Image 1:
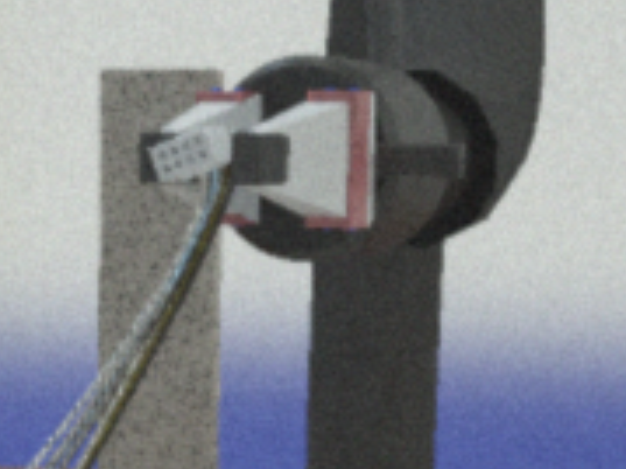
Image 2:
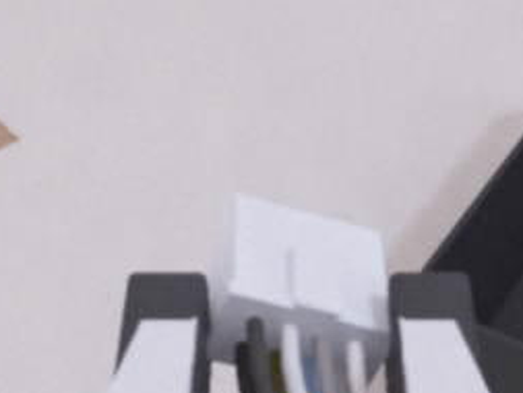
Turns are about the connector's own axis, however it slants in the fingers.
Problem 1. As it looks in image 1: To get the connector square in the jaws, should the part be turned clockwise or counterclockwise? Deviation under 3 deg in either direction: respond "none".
Clockwise
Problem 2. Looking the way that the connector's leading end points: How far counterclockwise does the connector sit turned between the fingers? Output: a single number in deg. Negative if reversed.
-21
